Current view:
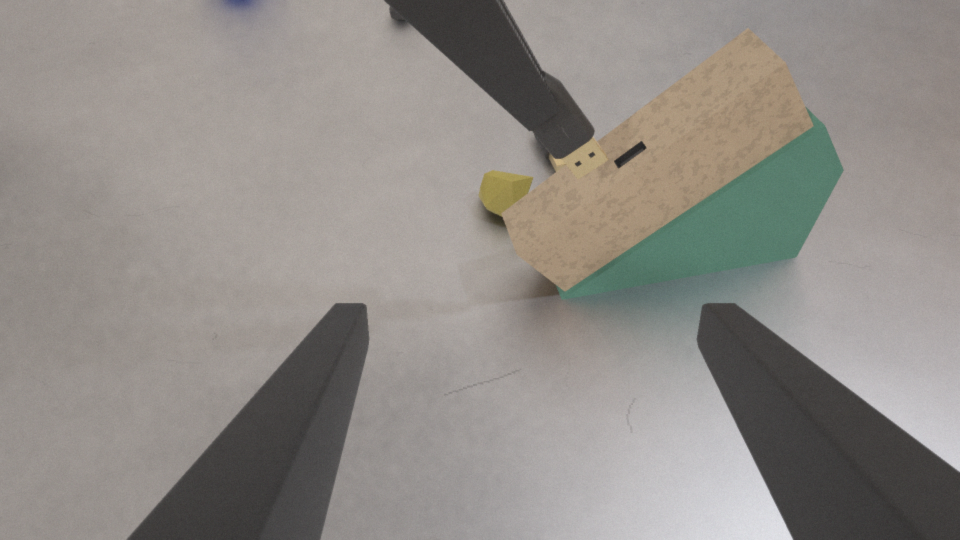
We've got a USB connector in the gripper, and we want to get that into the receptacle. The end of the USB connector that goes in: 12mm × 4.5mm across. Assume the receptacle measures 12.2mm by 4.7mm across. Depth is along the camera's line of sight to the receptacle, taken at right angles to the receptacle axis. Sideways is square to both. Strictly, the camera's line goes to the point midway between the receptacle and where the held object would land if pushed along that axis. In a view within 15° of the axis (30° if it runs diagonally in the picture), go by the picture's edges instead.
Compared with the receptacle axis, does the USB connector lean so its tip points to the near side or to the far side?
near side
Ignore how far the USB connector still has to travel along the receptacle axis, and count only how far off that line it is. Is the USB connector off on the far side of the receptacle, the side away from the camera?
No
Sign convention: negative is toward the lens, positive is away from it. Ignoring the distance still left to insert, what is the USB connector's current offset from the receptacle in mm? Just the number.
-9.8
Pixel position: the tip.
(591, 166)
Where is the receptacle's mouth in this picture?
(630, 154)
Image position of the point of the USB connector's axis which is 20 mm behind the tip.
(561, 126)
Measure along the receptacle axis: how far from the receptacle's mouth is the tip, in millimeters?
17.5 mm
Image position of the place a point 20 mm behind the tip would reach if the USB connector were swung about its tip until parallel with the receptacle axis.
(560, 132)
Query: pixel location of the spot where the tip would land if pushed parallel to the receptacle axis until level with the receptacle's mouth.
(615, 192)
